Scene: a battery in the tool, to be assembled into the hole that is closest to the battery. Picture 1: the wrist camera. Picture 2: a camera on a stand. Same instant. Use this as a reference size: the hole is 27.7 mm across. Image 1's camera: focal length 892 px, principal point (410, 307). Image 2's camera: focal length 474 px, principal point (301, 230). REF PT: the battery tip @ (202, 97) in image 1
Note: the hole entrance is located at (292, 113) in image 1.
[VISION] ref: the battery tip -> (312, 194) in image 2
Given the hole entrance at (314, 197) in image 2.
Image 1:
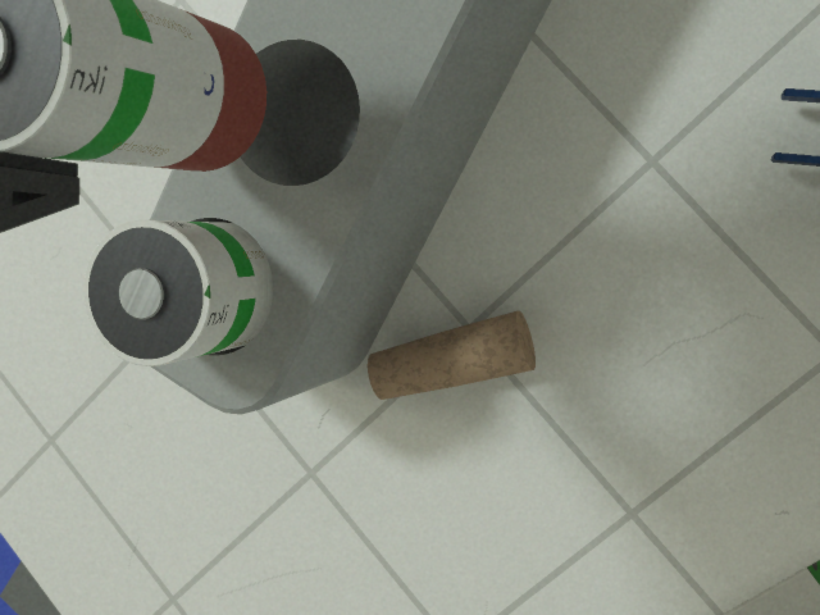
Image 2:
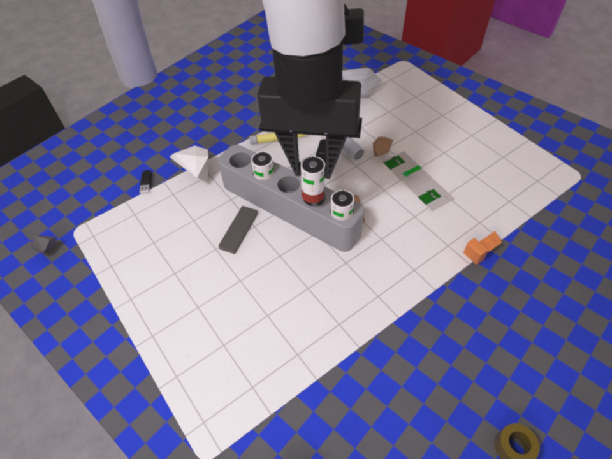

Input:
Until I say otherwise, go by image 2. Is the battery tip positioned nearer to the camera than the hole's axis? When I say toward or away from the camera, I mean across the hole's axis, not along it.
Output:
Yes
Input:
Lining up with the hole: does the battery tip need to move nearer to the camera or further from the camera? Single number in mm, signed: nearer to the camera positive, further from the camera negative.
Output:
-10
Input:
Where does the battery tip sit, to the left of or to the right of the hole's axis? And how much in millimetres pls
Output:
Left, 2 mm
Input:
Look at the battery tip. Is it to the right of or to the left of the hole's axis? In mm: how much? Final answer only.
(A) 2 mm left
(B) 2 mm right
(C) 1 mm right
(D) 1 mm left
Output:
A
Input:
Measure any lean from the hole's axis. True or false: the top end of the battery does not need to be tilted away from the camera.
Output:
False
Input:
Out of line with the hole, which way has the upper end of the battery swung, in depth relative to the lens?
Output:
Toward the lens
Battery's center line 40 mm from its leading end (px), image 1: (41, 60)
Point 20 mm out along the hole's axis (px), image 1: (241, 97)
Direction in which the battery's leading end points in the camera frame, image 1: [0.33, -0.10, 0.94]
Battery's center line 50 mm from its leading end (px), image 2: (313, 164)
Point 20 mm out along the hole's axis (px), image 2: (314, 186)
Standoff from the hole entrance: 16 mm
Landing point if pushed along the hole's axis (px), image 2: (313, 203)
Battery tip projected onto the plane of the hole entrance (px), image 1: (246, 110)
